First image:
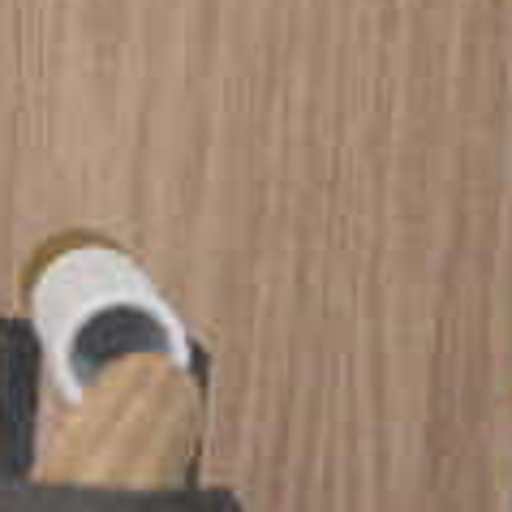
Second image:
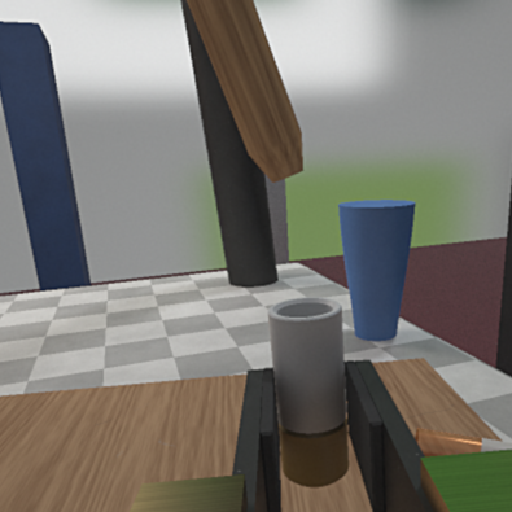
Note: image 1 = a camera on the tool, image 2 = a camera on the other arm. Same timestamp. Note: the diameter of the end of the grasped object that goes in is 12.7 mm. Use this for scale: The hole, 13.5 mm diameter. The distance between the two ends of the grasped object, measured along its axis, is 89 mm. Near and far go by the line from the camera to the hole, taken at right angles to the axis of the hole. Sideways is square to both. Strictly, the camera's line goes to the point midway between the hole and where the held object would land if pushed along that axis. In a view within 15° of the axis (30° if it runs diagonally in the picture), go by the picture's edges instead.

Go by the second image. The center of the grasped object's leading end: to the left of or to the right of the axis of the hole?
left
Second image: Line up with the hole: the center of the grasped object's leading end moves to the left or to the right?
right
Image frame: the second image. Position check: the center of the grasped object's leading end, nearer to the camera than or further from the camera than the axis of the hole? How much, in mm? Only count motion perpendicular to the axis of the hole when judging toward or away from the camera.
further, 4 mm
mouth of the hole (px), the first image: (122, 358)
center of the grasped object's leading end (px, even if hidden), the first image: (154, 391)
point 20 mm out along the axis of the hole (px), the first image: (148, 403)
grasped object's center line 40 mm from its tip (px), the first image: (96, 509)
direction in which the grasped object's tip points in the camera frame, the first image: [0.25, -0.22, 0.94]
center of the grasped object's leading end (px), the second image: (288, 176)
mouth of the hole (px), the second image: (304, 307)
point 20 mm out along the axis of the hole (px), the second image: (298, 222)
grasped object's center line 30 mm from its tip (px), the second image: (234, 37)
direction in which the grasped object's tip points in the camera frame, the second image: [0.36, 0.88, 0.30]
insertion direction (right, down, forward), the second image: [0.07, 0.95, 0.30]
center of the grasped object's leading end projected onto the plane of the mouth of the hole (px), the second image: (297, 302)
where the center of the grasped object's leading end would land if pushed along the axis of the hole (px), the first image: (113, 325)
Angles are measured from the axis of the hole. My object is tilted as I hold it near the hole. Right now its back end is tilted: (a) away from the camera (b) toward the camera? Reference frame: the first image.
b
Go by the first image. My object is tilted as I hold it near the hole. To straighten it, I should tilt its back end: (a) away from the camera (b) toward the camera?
a
